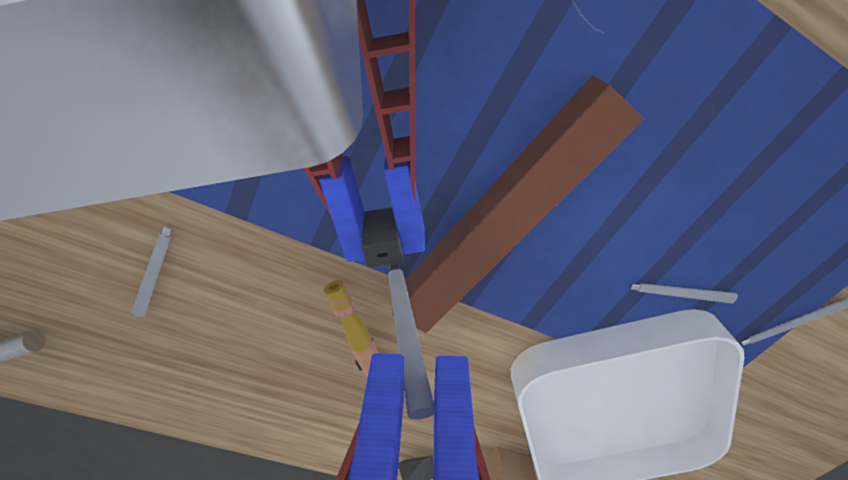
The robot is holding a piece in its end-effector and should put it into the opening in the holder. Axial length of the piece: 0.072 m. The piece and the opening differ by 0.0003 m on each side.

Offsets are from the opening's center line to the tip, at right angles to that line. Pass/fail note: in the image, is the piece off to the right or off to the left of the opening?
Off to the right

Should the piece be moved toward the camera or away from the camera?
toward the camera

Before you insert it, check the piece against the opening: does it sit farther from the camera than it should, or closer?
Farther

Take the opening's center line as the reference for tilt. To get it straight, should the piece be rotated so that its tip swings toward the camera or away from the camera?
Toward the camera

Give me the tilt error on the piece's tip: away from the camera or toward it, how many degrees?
Away from the camera, 10.1°

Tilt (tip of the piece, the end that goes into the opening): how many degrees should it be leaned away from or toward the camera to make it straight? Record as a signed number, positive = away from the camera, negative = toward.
-10.1°

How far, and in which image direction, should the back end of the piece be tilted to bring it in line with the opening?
6.5° to the left

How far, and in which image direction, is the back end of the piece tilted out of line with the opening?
6.5° to the right

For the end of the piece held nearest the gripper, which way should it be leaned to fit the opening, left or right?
left
